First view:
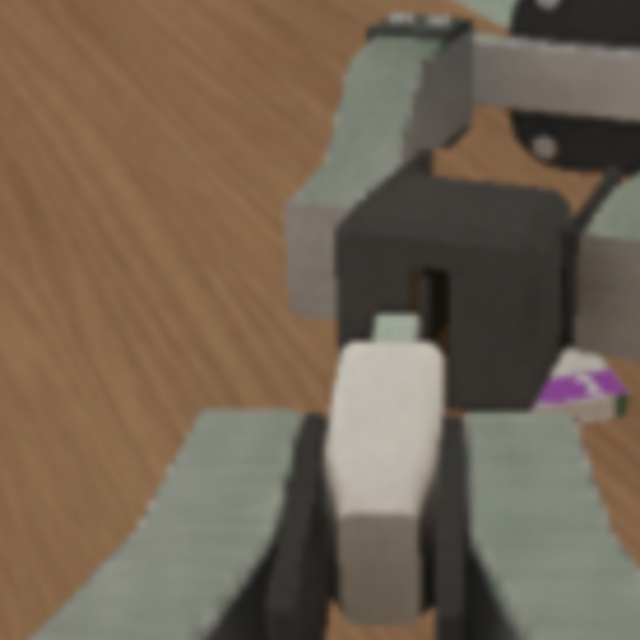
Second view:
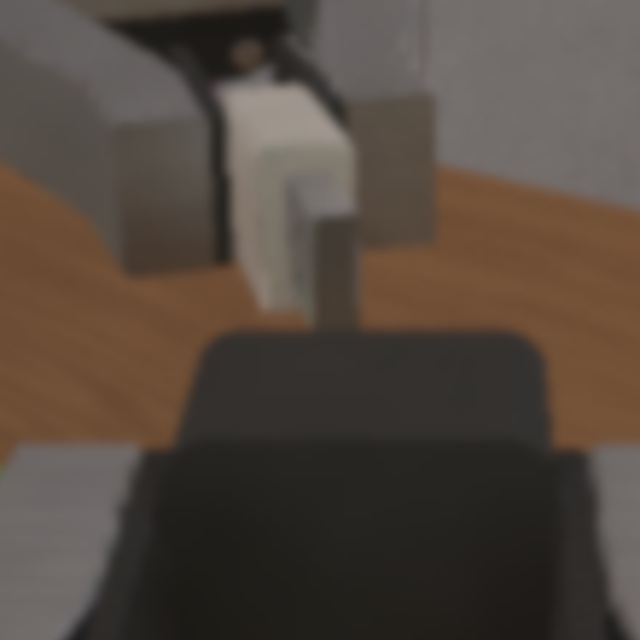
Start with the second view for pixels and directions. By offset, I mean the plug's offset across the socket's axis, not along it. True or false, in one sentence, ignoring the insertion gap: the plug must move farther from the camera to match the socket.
True, it must move farther from the camera.

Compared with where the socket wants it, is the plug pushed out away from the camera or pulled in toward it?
Pulled in

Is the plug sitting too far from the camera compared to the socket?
No

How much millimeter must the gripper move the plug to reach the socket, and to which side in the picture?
5.3 mm to the right

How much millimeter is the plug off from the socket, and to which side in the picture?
5.3 mm to the left

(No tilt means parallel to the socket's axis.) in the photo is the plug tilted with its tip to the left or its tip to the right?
right

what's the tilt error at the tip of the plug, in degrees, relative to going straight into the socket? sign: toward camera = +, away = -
+4°

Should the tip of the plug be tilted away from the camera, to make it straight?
Yes
